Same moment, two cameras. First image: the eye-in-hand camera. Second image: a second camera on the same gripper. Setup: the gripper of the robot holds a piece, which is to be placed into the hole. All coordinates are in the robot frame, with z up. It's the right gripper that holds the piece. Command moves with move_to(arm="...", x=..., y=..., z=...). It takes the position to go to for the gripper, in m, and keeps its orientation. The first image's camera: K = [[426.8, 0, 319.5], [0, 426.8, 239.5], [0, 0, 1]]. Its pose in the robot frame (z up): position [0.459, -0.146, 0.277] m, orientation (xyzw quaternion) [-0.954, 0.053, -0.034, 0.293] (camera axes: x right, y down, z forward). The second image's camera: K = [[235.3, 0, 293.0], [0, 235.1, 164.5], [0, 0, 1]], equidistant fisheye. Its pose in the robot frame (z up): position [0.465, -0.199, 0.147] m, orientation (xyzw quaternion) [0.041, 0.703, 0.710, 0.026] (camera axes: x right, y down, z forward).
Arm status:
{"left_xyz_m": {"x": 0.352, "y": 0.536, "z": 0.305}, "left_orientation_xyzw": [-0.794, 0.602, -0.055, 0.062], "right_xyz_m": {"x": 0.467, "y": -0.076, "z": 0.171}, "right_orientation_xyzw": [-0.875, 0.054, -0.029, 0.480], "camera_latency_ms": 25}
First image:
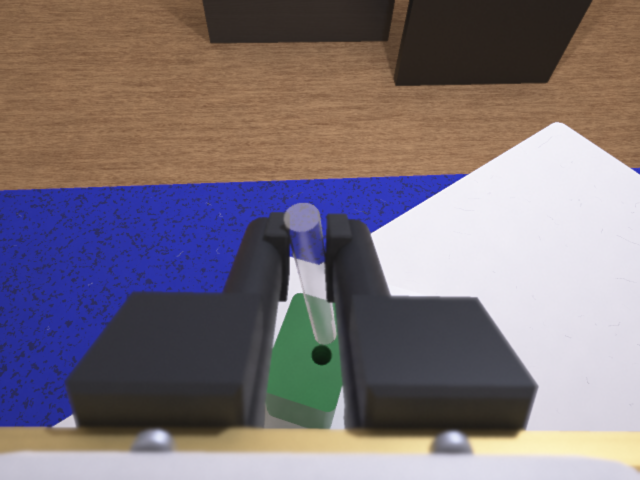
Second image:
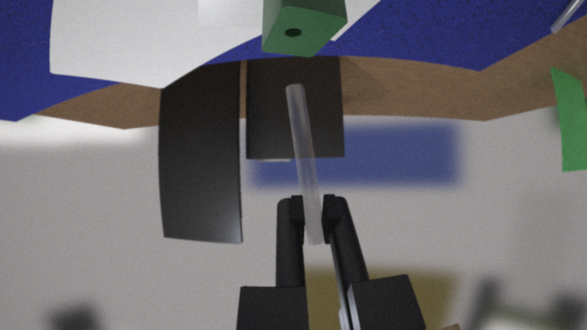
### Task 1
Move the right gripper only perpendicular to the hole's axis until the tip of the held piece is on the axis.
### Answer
move_to(arm="right", x=0.467, y=-0.072, z=0.171)
